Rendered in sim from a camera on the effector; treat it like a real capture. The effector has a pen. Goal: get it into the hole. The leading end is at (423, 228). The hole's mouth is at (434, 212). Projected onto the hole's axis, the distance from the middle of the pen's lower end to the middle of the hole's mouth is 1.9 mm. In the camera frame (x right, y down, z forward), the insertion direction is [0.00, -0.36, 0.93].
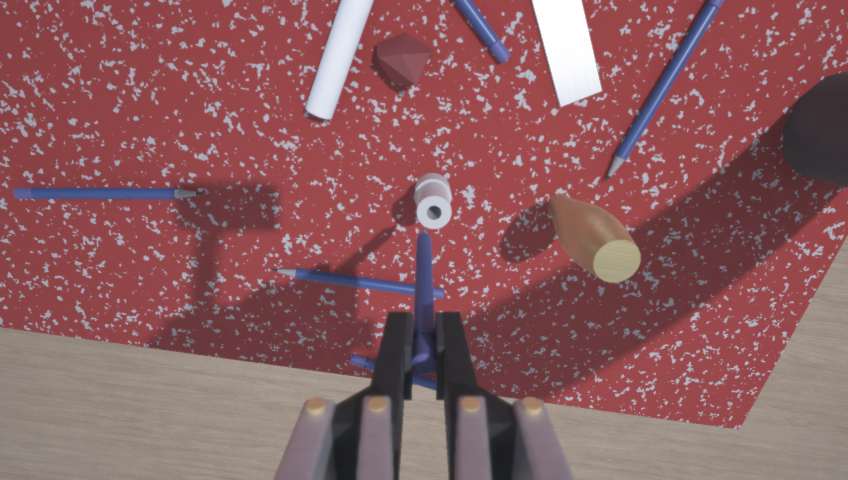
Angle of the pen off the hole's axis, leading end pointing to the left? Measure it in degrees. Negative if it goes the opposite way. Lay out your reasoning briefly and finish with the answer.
Leading end at (423, 228)
50 mm back along its center line: (423, 261)
If it were straight, that would be at (423, 261)
The difference has a component of 0.0 px to the right
At about 2.02 px/mm, that's 0.0 / 2.02 = 0.0 mm
Its back end leans asin(0.0 / 50) = 0° that way
Answer: 0

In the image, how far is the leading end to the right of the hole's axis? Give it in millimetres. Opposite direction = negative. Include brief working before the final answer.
Leading end at (423, 228), hole at (434, 212)
Gap along the axis ≈ 1.9 mm
Pushed straight in, it lands at (423, 227)
Its miss has a component of 10.6 px to the left
Scale that way ≈ 1.66 px/mm
Offset = 10.6 / 1.66 = 6.4 mm
Answer: -6.4

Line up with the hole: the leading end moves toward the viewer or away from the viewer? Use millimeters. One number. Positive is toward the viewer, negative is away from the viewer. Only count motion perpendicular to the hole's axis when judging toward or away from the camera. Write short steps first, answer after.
Leading end at (423, 228), hole at (434, 212)
Gap along the axis ≈ 1.9 mm
Pushed straight in, it lands at (423, 227)
Its miss has a component of 14.1 px away from the viewer
Scale that way ≈ 1.57 px/mm
Offset = 14.1 / 1.57 = 9.0 mm
Answer: +9.0

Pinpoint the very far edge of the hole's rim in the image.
(434, 219)

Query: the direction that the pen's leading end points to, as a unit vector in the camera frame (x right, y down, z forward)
[0.00, -0.36, 0.93]

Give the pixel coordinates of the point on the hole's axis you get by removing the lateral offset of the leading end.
(434, 213)
